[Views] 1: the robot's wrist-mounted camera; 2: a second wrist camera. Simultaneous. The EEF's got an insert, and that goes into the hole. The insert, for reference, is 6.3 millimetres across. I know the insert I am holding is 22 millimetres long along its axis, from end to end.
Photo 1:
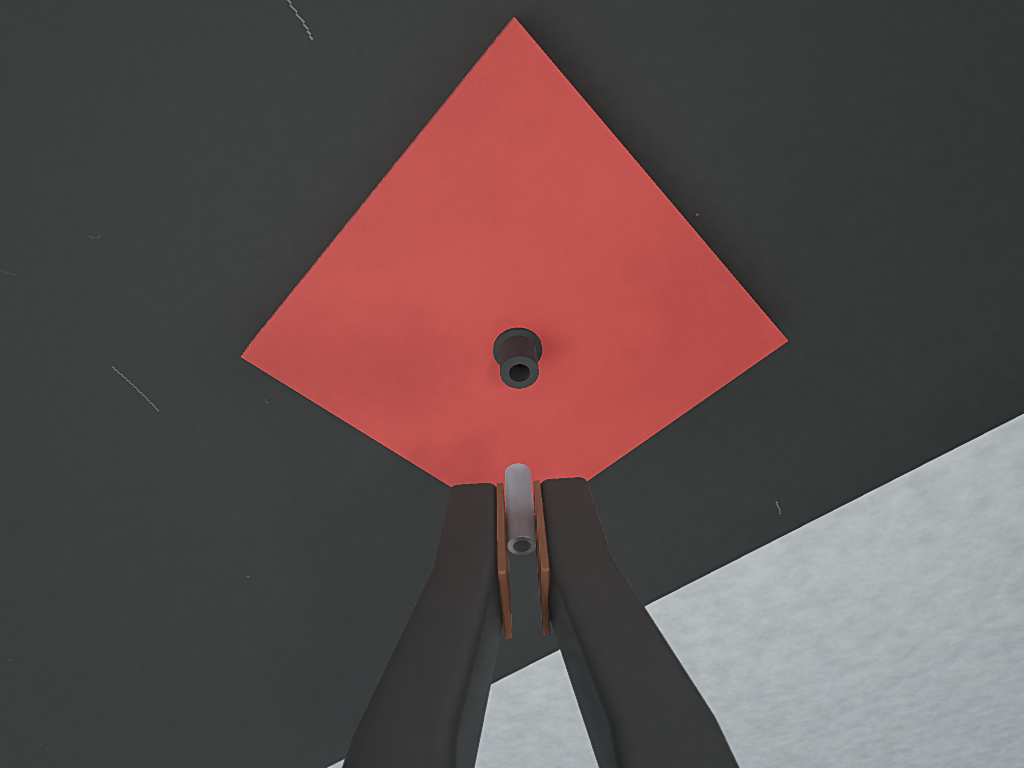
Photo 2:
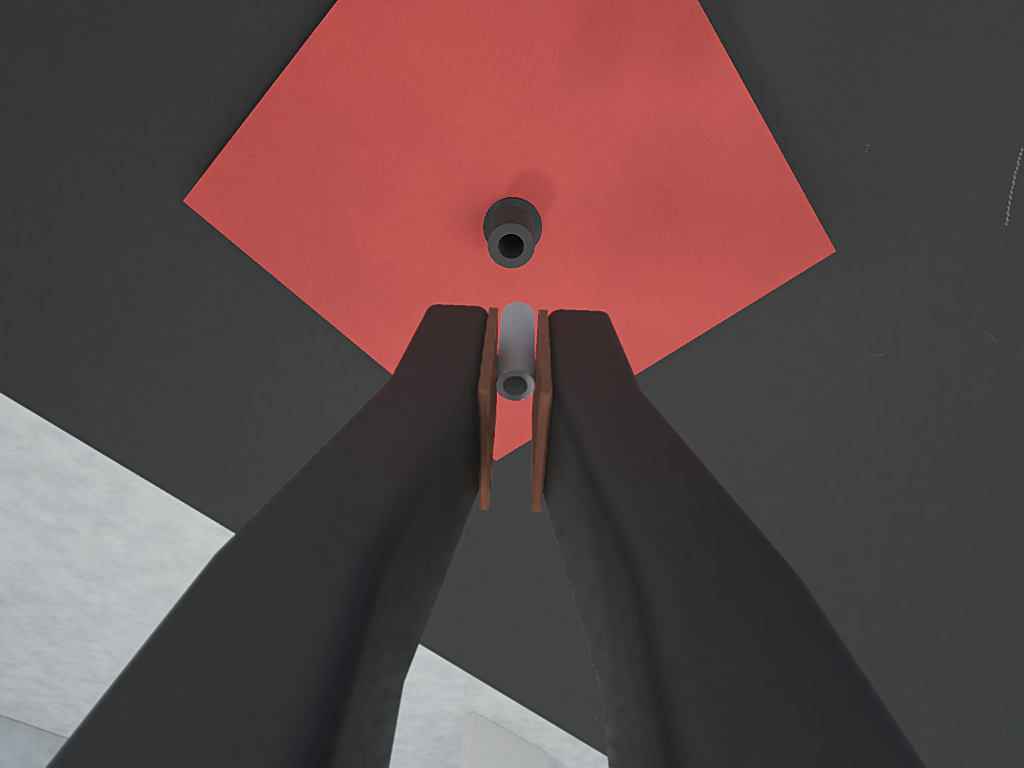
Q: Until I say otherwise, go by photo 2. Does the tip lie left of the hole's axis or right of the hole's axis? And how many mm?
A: right, 2.3 mm

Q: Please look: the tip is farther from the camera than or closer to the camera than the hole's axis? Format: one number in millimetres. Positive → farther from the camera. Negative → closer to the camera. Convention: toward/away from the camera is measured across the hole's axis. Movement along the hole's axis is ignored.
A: -2.5

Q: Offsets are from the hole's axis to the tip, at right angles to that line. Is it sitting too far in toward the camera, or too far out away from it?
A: Too far in toward the camera

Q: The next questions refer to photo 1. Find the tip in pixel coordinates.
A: (517, 472)

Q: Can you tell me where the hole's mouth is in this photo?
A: (519, 373)

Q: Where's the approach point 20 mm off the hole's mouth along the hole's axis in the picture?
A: (523, 415)

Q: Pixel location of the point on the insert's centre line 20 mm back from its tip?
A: (521, 540)

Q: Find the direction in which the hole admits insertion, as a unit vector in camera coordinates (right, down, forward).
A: [-0.04, -0.58, 0.81]

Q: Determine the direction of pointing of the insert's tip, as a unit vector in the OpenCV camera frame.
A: [-0.03, -0.58, 0.81]

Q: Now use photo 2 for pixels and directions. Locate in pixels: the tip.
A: (518, 316)

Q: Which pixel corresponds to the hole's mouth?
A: (511, 246)

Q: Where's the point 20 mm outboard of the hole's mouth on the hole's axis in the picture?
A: (508, 282)

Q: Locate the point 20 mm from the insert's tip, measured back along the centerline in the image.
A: (515, 379)

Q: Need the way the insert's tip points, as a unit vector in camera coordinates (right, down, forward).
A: [0.03, -0.60, 0.80]

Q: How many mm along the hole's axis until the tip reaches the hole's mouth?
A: 39.2 mm

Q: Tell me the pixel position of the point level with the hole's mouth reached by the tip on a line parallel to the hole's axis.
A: (521, 237)

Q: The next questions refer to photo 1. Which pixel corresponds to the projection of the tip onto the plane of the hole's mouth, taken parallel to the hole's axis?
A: (511, 380)
